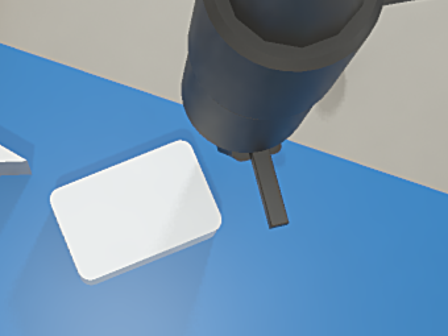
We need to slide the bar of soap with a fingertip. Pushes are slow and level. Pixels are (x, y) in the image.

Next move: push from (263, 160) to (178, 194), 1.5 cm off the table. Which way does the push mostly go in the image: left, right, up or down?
left

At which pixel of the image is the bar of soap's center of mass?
(135, 213)

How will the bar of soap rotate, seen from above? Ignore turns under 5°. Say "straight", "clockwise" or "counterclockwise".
straight
